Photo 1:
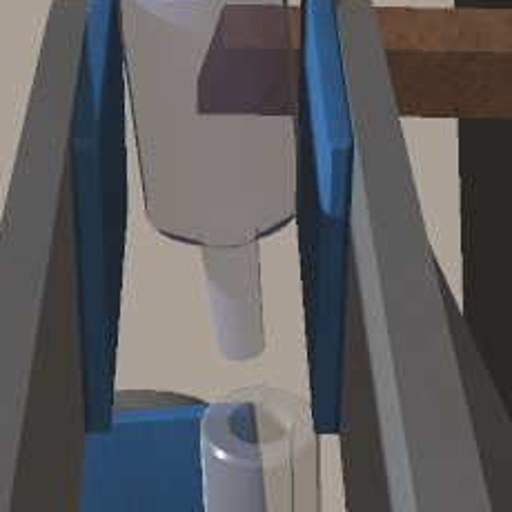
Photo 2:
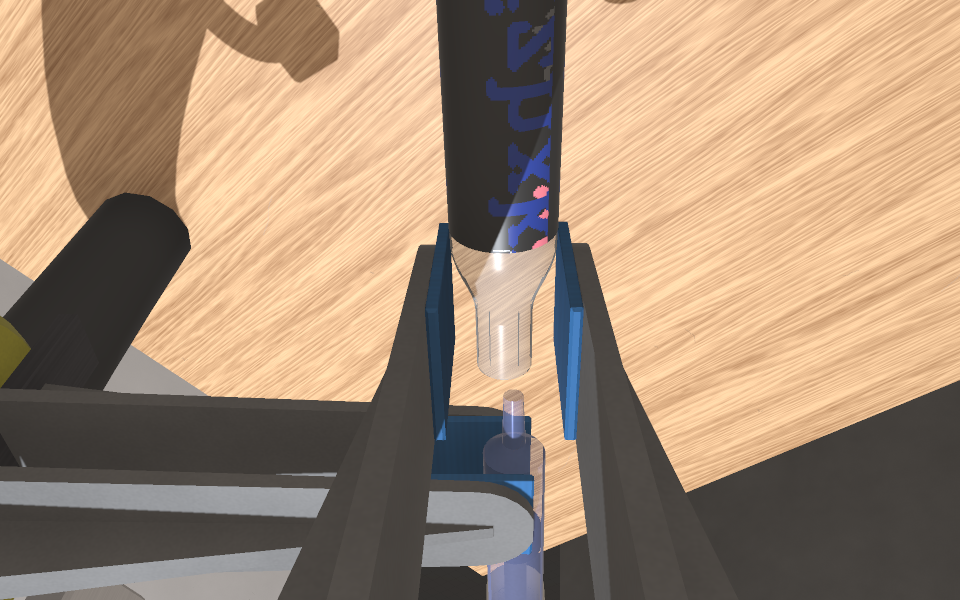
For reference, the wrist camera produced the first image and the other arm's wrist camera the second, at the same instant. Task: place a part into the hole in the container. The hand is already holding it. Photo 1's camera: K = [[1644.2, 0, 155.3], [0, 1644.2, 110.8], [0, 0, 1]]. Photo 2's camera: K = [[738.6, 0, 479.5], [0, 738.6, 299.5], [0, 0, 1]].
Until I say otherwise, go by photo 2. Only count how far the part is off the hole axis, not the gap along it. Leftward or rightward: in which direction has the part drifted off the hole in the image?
Rightward
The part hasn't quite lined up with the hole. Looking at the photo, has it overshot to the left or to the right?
It has overshot to the right.
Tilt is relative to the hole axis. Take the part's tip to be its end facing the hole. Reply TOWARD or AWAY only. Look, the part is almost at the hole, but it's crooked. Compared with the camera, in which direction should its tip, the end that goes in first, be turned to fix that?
TOWARD
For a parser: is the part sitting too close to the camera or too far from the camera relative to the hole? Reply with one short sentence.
It is too close to the camera.
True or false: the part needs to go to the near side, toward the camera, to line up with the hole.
False
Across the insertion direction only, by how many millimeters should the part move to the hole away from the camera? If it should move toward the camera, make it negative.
+1.3 mm
